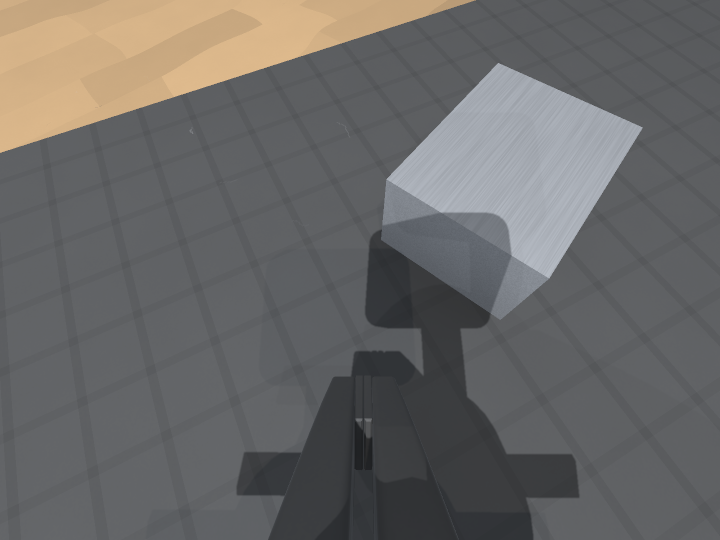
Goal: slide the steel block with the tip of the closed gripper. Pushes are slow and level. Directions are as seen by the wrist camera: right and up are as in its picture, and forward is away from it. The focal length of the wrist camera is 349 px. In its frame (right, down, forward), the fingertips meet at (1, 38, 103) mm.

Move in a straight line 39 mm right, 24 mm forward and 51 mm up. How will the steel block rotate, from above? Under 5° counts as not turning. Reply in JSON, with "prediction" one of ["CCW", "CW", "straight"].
{"prediction": "straight"}

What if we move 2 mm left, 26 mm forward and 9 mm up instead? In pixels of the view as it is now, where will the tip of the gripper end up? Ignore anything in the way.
(357, 348)
